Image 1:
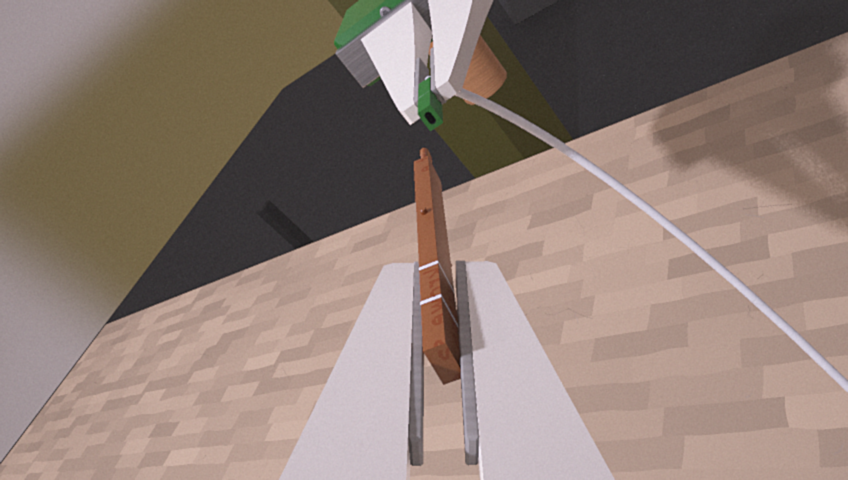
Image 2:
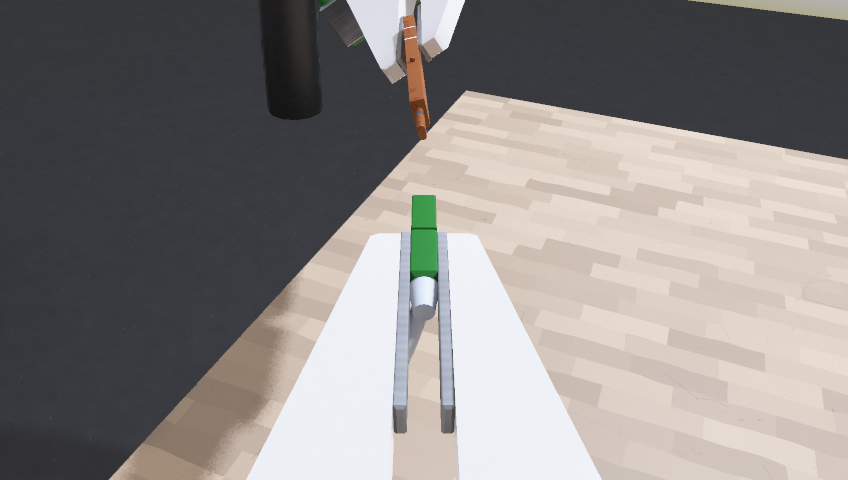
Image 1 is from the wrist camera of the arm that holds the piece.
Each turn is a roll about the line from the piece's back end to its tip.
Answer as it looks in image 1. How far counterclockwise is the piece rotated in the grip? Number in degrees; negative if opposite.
22
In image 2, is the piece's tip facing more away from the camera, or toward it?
toward
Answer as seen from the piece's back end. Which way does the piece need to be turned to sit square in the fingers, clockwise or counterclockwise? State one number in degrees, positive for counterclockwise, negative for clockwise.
-22
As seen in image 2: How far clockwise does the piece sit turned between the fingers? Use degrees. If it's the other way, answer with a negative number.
22
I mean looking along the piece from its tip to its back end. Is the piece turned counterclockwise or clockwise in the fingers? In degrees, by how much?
clockwise, 22°
